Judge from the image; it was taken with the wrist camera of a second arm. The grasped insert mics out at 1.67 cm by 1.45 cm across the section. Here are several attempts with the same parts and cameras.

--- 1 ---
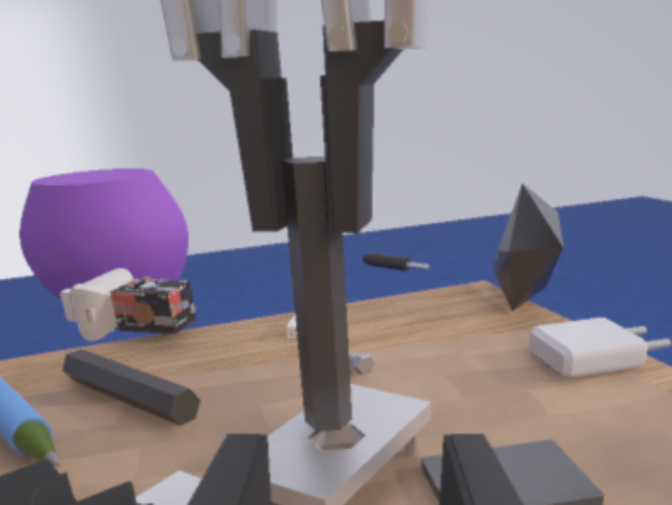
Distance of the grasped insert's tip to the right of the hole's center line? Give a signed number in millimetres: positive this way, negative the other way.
-2.4

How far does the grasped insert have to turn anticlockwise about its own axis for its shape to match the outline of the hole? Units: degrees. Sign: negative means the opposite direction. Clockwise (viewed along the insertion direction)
-2

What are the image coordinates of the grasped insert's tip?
(328, 420)

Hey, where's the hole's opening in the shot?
(336, 436)

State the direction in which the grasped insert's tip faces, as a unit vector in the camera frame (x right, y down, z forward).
[0.04, 0.89, 0.46]

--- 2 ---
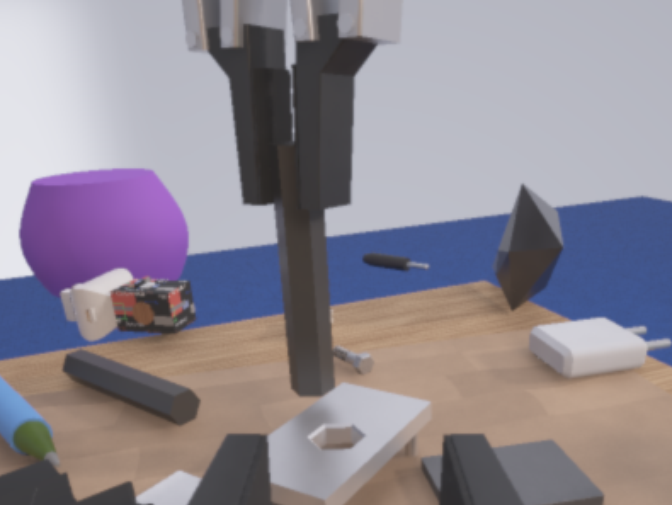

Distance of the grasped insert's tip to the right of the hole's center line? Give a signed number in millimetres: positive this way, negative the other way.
-7.2

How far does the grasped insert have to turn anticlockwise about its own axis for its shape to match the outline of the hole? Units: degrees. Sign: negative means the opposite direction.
2

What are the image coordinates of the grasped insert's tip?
(313, 388)

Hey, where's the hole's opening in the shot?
(336, 436)

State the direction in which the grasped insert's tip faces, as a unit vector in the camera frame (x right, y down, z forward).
[0.04, 0.89, 0.45]

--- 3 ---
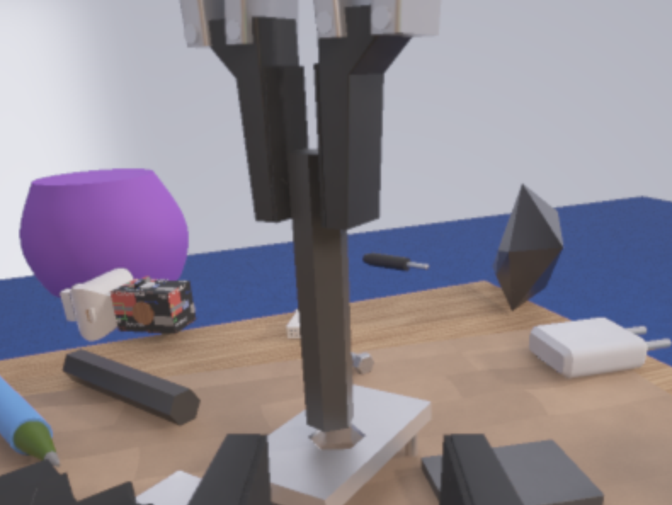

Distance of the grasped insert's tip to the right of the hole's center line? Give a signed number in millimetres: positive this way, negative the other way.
-1.8

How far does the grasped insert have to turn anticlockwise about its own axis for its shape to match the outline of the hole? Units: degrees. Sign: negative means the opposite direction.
-19

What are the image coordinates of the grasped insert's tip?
(330, 420)

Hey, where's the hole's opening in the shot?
(336, 436)

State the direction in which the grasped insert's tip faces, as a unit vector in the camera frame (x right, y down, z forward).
[0.03, 0.89, 0.45]

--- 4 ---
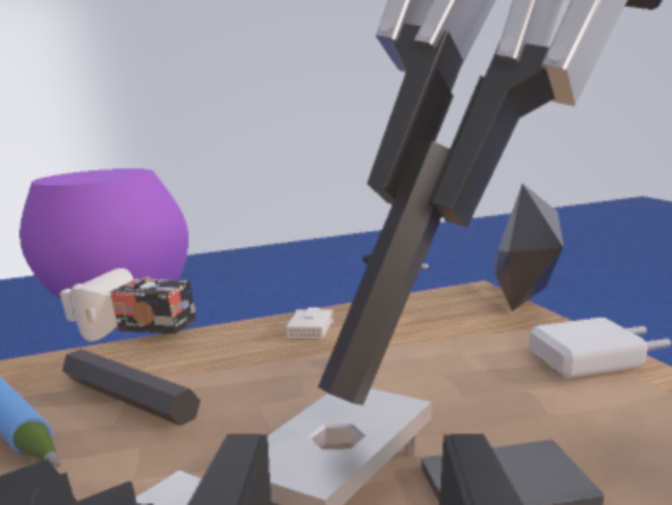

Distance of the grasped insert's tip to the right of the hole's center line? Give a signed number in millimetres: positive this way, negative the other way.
2.2

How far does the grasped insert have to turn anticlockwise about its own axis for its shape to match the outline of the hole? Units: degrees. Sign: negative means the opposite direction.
0

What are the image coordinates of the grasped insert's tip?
(340, 396)

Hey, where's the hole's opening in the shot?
(336, 436)

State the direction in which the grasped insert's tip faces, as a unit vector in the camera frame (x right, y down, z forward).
[-0.38, 0.92, 0.11]

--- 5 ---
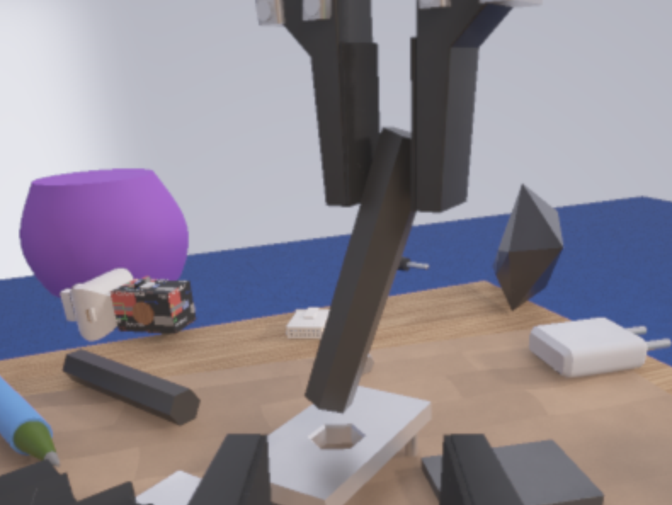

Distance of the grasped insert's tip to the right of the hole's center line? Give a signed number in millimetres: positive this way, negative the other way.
-2.0

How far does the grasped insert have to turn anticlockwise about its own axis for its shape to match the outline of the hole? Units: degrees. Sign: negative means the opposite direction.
-11

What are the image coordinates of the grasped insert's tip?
(328, 400)

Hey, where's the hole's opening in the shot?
(336, 436)

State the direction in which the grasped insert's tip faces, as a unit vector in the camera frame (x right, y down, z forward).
[-0.28, 0.83, 0.48]

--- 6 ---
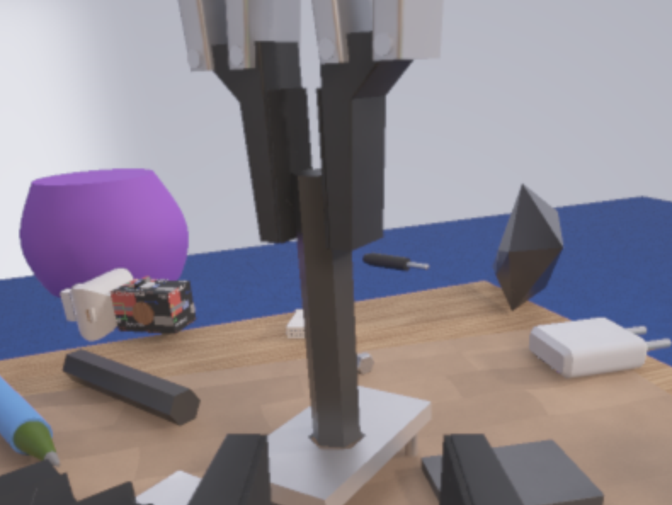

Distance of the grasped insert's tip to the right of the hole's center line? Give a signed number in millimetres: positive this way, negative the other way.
0.0

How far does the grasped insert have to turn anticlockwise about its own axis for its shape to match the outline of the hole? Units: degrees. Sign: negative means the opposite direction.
10

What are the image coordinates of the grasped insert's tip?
(336, 436)

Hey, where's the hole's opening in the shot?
(336, 436)

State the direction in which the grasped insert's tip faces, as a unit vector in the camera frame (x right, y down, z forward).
[0.04, 0.89, 0.46]
